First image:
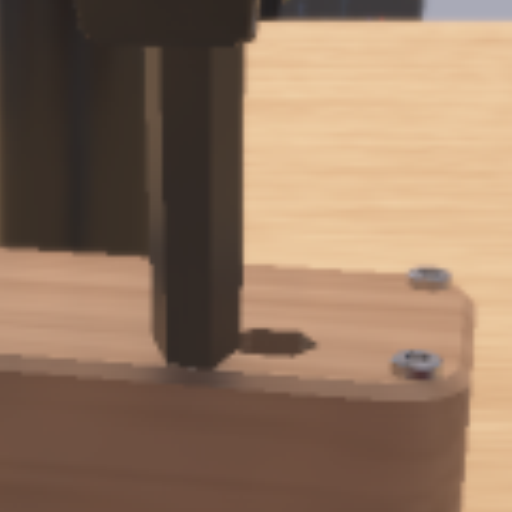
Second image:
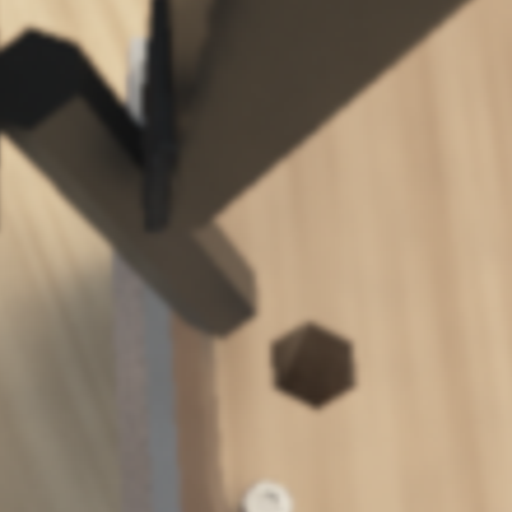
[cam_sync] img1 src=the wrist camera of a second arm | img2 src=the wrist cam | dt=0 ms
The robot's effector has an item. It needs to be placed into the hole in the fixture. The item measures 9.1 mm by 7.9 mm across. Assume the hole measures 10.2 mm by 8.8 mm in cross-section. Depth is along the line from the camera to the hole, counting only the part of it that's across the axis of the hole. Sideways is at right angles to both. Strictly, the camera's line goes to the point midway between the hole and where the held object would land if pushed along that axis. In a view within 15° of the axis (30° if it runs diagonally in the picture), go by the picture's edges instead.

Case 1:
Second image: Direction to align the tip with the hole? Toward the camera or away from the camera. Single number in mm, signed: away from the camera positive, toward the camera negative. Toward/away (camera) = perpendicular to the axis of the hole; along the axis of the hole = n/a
-2.6
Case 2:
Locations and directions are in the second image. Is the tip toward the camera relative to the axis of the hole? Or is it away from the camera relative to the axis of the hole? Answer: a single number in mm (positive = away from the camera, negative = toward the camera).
2.6
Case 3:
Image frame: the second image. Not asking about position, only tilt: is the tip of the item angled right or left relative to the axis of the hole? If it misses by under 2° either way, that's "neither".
Right
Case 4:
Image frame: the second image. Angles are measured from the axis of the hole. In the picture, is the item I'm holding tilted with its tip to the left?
No
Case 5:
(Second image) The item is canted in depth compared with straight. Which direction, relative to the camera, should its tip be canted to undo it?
Toward the camera
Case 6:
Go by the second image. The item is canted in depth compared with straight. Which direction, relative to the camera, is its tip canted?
Away from the camera
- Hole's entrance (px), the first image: (271, 342)
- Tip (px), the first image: (196, 342)
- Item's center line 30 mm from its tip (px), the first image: (194, 88)
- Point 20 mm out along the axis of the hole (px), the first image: (279, 156)
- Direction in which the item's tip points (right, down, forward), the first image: [0.06, 0.77, 0.64]
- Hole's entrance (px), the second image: (313, 364)
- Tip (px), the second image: (220, 299)
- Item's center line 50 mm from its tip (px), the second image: (41, 91)
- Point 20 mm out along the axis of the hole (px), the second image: (345, 291)
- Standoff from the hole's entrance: 2.6 mm
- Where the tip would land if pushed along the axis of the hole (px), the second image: (218, 308)
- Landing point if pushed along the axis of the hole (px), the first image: (196, 366)
